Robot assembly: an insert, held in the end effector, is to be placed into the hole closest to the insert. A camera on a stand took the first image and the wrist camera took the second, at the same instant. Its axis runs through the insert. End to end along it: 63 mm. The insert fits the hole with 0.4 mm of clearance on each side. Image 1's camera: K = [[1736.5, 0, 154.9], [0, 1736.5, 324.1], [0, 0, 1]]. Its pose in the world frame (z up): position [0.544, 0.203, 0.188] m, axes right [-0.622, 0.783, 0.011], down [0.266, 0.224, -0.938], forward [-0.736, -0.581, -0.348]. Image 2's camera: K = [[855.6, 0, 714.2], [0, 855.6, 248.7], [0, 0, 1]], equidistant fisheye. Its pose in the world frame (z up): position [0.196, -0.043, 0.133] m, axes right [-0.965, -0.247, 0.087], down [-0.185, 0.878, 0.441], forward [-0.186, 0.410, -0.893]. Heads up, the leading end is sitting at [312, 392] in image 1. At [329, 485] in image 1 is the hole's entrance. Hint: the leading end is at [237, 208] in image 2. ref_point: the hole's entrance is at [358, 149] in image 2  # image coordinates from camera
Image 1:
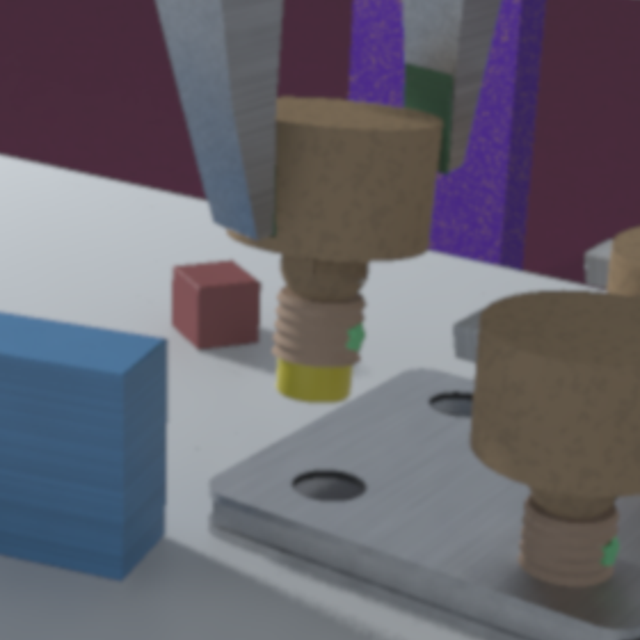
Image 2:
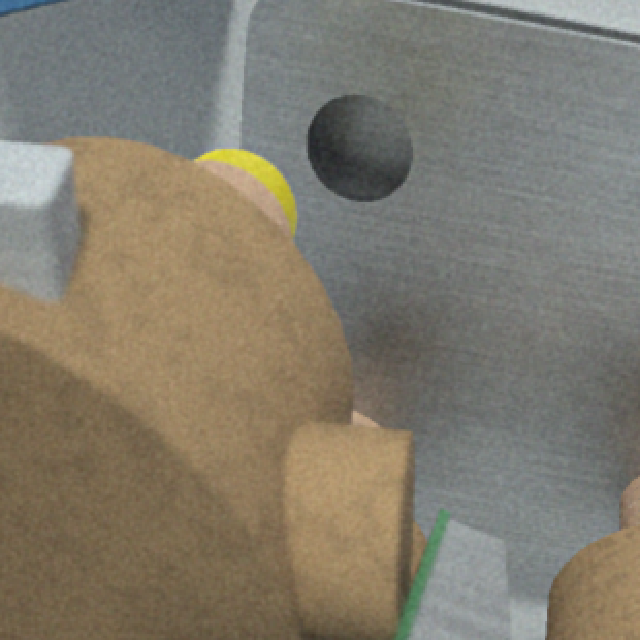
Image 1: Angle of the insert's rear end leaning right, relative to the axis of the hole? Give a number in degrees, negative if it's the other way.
2
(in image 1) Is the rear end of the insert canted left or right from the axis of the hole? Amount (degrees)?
right, 2°
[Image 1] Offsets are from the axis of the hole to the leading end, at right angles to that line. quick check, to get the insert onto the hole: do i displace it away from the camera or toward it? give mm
away from the camera, 7.6 mm
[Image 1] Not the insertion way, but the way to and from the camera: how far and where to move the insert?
7.6 mm farther from the camera
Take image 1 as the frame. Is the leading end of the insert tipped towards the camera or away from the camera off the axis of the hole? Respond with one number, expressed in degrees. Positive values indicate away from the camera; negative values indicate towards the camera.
-6
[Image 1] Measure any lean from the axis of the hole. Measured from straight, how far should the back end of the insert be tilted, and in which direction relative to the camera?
6°, toward the camera
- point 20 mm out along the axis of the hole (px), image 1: [333, 406]
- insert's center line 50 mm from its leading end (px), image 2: [75, 461]
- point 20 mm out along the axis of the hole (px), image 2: [316, 200]
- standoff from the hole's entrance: 26.4 mm
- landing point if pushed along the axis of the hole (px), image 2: [305, 140]
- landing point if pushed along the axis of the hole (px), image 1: [308, 498]
